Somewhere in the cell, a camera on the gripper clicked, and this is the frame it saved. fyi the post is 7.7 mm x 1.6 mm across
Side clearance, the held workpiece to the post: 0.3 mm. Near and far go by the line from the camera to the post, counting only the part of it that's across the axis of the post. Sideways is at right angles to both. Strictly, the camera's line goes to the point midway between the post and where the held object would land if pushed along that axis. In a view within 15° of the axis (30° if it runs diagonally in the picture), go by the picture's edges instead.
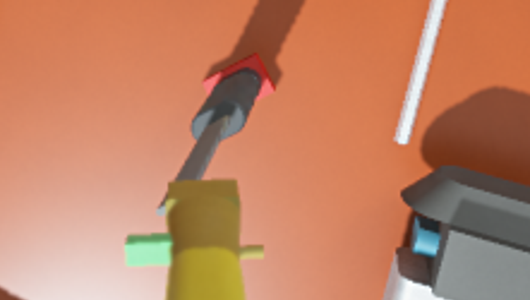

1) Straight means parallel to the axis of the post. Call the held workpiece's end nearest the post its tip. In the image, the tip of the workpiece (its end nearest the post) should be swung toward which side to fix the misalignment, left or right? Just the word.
right
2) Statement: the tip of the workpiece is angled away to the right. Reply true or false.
false
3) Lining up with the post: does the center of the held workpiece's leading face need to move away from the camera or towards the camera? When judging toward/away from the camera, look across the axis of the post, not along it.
away
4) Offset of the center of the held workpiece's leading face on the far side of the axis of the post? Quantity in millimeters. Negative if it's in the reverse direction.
-6
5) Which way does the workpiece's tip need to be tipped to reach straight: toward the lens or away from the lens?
Toward the lens, by 10°.
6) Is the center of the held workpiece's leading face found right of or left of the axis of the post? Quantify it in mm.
4 mm right
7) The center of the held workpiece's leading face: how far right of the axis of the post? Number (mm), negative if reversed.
4
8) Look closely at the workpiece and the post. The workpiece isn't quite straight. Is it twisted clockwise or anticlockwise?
clockwise
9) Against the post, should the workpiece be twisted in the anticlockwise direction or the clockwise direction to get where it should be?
anticlockwise
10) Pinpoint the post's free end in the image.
(173, 205)
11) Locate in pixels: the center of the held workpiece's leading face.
(203, 197)
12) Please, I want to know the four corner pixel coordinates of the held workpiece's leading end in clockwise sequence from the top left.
(168, 180), (237, 177), (237, 214), (168, 217)
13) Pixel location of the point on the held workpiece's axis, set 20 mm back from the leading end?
(203, 232)
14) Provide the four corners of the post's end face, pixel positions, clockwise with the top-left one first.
(154, 210), (188, 193), (192, 200), (158, 217)
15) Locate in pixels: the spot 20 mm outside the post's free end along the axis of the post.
(148, 251)
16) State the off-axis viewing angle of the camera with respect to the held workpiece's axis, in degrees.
15
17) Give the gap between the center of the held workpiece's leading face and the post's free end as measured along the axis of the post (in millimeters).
5
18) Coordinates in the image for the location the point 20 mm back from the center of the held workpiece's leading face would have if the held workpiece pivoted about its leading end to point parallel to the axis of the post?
(181, 244)
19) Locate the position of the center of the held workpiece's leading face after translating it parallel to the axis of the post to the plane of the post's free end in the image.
(207, 188)
